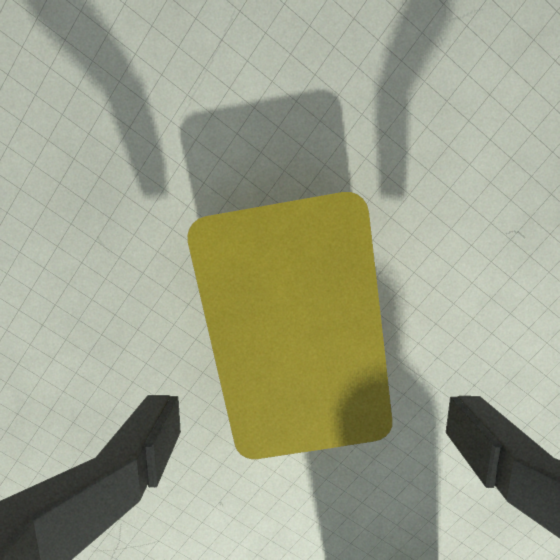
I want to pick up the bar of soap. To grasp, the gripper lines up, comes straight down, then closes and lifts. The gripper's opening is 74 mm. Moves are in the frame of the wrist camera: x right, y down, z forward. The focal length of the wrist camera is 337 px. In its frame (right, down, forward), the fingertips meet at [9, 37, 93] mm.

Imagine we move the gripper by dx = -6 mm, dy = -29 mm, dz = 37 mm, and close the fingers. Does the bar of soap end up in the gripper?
Yes.
